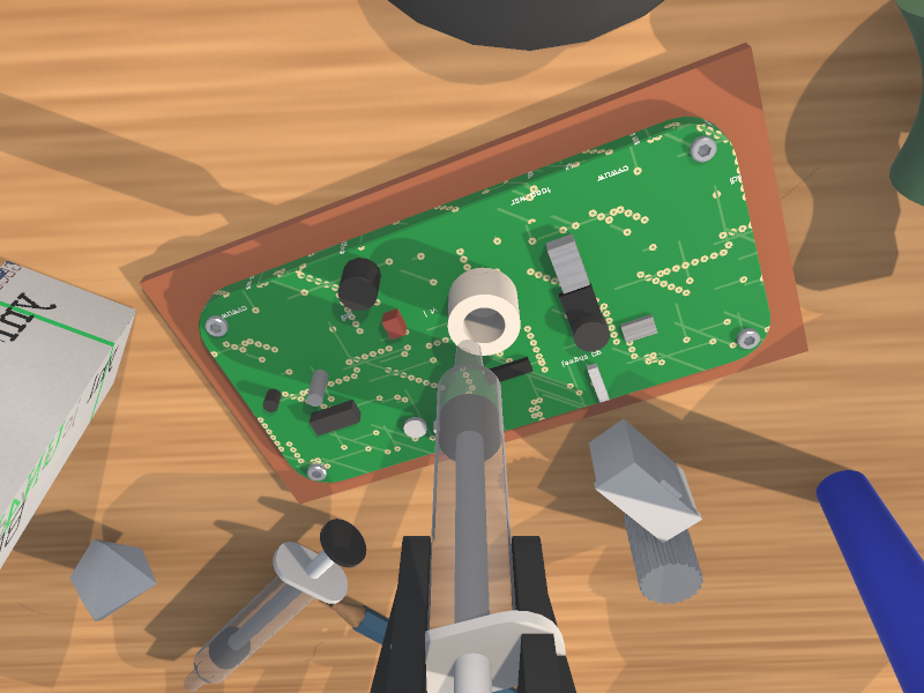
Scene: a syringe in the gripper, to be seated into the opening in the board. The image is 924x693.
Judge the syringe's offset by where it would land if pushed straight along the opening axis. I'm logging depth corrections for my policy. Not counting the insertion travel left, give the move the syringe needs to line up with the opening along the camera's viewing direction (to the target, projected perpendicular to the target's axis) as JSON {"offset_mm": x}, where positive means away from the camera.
{"offset_mm": -2}
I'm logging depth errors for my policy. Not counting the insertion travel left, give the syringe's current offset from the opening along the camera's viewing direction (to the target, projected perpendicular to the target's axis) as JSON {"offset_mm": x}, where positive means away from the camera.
{"offset_mm": 2}
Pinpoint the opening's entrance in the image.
[484, 325]
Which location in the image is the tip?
[468, 349]
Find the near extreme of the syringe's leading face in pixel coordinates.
[468, 339]
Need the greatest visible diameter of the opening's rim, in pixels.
42
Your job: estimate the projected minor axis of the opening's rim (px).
35
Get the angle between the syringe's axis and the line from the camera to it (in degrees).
34.5
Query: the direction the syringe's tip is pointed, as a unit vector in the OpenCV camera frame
[0.00, -0.56, 0.83]
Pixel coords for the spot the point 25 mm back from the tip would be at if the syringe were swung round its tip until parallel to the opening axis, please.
[469, 436]
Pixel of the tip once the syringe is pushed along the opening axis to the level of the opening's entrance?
[468, 336]
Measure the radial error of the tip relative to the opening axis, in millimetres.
4
